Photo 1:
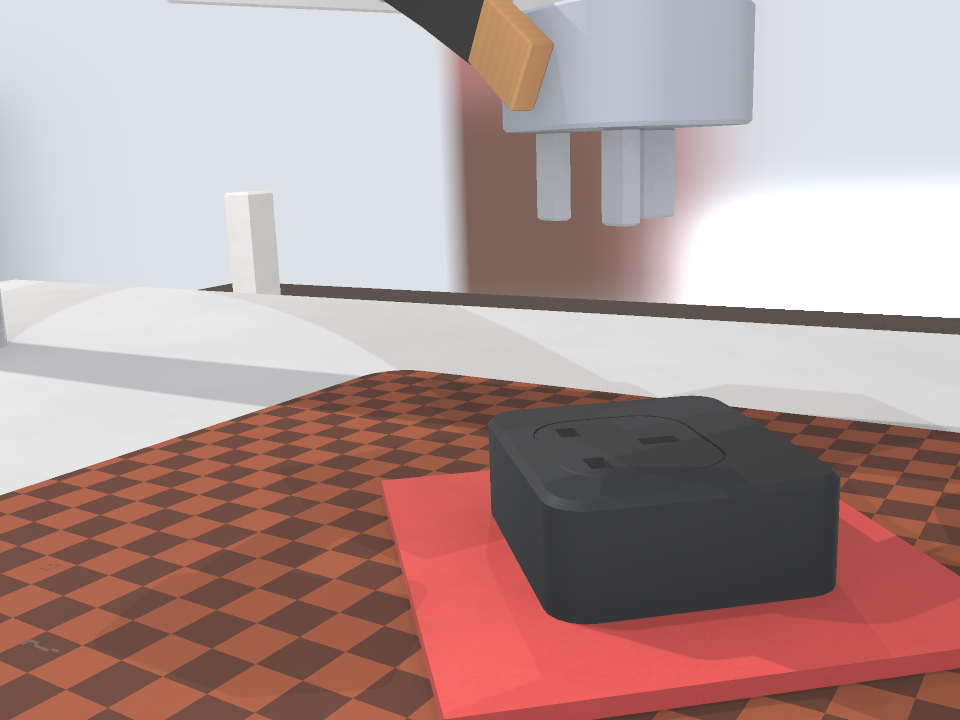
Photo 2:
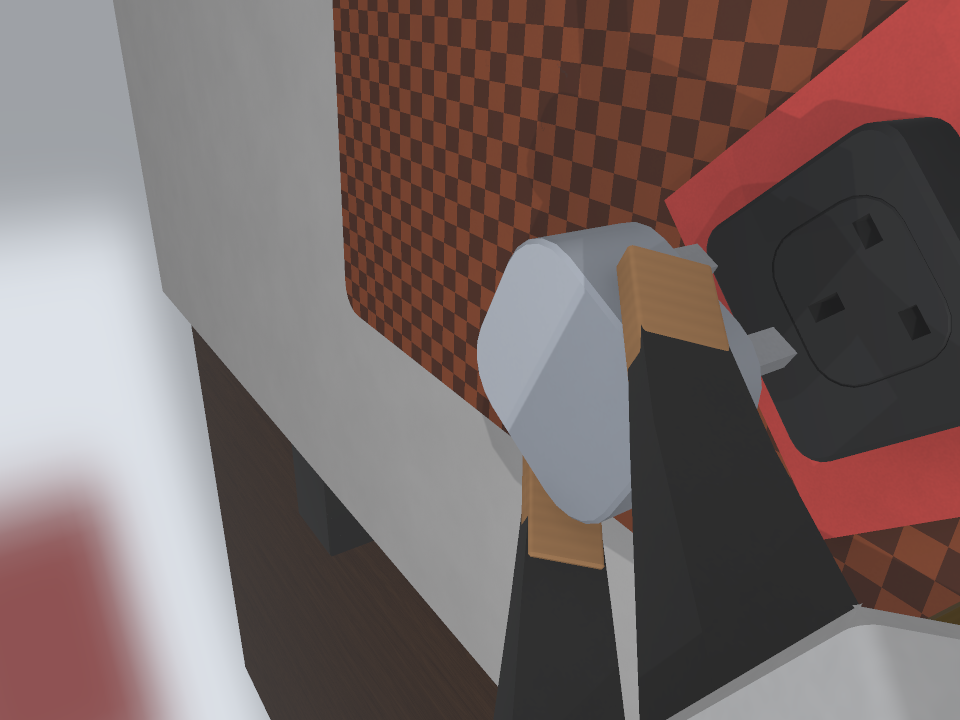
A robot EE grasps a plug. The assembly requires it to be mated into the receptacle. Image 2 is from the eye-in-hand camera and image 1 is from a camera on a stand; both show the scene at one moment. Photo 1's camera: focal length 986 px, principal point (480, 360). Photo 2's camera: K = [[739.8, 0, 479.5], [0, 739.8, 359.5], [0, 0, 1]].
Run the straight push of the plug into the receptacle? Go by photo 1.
No. Twist the plug 19.8° clockwise, as seen from its rear end. Then push it straight in.
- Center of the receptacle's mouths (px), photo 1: (625, 443)
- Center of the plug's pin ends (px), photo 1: (624, 219)
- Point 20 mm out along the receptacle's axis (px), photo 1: (624, 350)
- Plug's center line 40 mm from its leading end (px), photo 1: (624, 10)
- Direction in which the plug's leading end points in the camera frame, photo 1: [0.03, 0.98, 0.21]
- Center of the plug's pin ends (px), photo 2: (715, 335)
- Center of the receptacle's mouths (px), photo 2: (853, 294)
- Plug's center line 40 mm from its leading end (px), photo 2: (554, 385)
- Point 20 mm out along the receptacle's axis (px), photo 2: (799, 310)
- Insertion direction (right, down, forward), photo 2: [0.83, -0.22, 0.51]
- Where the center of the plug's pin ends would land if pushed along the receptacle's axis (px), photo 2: (853, 294)
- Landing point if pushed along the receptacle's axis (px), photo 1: (625, 443)

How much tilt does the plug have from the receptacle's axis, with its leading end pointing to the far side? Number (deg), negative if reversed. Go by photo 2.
-0.3
